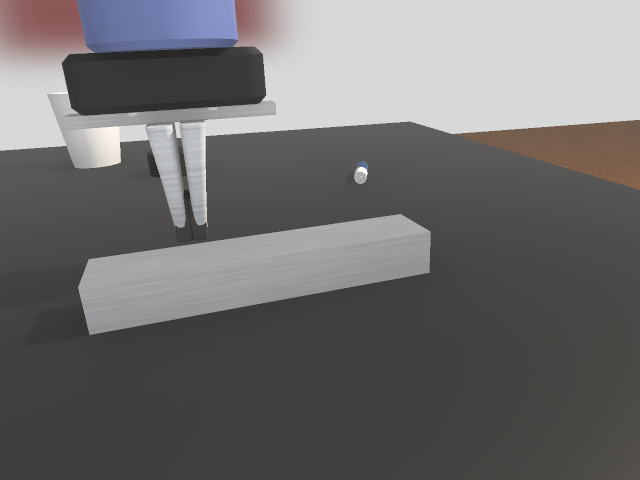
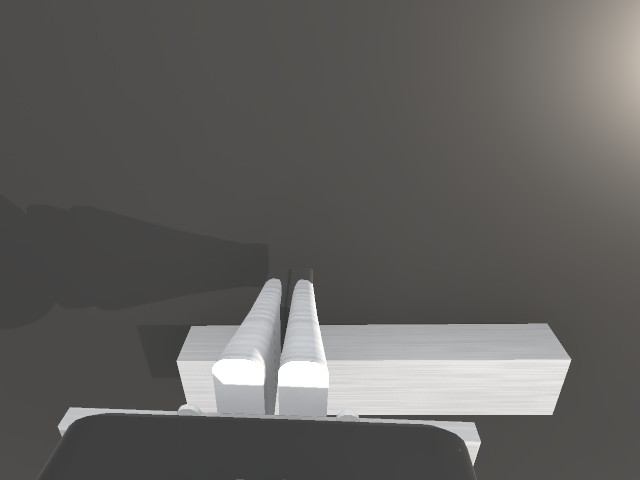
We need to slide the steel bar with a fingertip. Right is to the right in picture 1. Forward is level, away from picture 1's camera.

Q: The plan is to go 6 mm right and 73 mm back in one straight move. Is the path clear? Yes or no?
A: No
